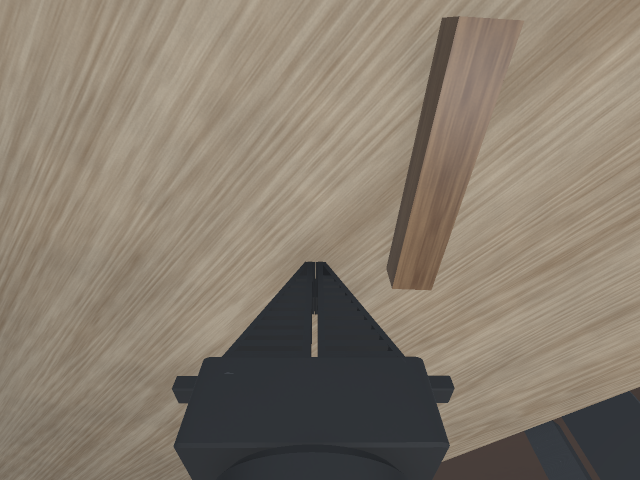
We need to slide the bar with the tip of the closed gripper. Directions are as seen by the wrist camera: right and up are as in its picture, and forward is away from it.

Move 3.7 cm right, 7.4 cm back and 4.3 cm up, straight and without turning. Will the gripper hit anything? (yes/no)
no
